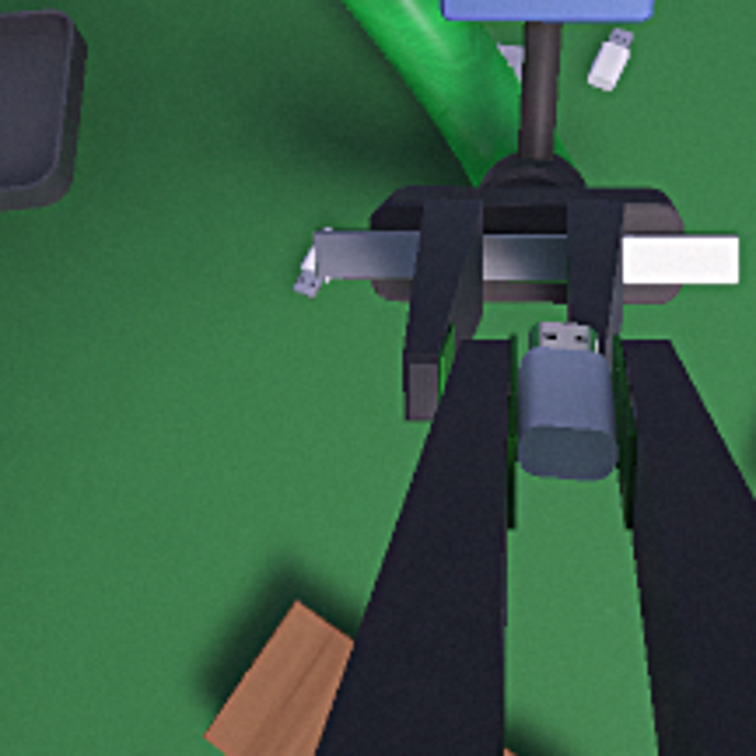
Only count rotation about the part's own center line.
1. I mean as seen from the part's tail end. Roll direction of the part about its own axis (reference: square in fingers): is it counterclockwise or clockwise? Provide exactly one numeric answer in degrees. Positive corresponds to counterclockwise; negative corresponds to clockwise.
-6
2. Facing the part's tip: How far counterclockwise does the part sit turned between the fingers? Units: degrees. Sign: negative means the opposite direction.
6
